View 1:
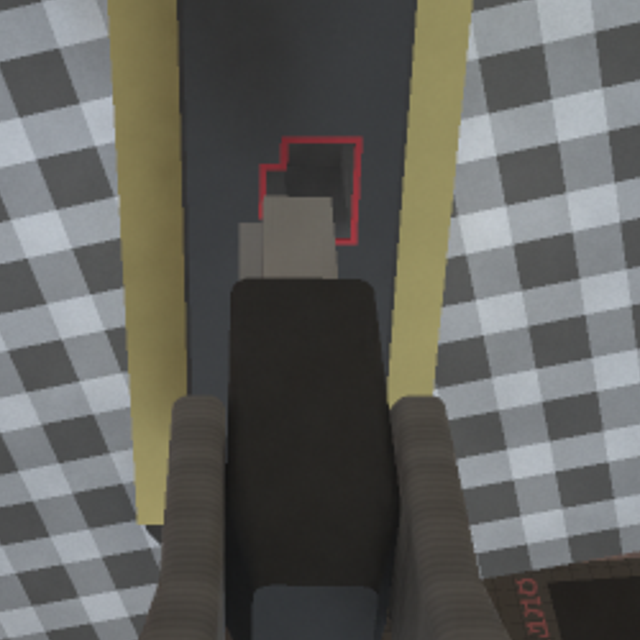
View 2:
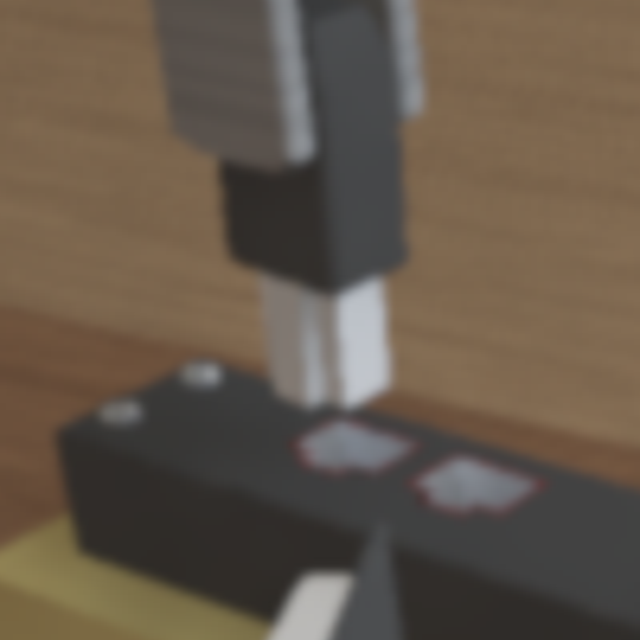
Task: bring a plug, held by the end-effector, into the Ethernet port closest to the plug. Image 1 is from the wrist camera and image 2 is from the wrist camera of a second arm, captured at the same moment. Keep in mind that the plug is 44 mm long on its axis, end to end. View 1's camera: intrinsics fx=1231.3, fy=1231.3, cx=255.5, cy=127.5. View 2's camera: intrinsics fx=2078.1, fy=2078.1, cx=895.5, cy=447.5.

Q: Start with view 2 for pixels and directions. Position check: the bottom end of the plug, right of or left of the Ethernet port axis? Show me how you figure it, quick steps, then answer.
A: Tip at (329, 383), Ethernet port at (356, 445)
Gap along the axis ≈ 9.3 mm
Pushed straight in, it lands at (338, 456)
Its miss has a component of 18.8 px left
Scale that way ≈ 8.95 px/mm
Offset = 18.8 / 8.95 = 2.1 mm
Final answer: Left
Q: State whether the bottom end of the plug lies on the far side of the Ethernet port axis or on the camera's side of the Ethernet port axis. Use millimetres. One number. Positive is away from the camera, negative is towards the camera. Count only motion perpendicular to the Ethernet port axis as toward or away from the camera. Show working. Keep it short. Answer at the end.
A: View 2: tip at (329, 383), Ethernet port at (356, 445)
View 1: tip at (294, 242), Ethernet port at (319, 191)
Let g be the gap along the axis, d the offset away from view 2's camera, and s the offset to the right in view 2
s ≈ -2.1 mm
In view 2 it looks 7.3 mm out along the axis: 0.89 g + 0.45 d = 7.3
In view 1 it looks 4.8 mm out along the axis: 0.54 g - 0.54 d + 0.65 s = 4.8
Solving: g = 9.3 mm, d = -2.1 mm
Final answer: -2.1
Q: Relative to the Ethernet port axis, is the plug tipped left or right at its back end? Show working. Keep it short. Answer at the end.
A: Tip at (329, 383)
30 mm back along its center line: (307, 133)
If it were straight, that would be at (295, 129)
The difference has a component of 11.5 px right
At about 9.77 px/mm, that's 11.5 / 9.77 = 1.2 mm
Its back end leans asin(1.2 / 30) = 2° that way, so its tip points left
Final answer: Right
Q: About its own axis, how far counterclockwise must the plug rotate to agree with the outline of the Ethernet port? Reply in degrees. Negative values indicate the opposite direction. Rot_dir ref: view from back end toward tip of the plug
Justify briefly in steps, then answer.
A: Across its tip, its midline runs from (300, 398) to (356, 369)
Matched to the Ethernet port, that would run from (301, 398) to (356, 369)
So it's rolled about 1° clockwise
Final answer: 1
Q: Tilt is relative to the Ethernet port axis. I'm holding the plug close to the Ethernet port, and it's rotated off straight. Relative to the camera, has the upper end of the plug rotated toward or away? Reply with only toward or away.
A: toward
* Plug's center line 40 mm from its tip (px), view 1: (310, 586)
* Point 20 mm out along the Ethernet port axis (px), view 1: (331, 308)
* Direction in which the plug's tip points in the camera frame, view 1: [0.00, -0.55, 0.84]
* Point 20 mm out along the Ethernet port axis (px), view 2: (336, 286)
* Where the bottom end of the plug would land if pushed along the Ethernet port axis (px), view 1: (291, 192)
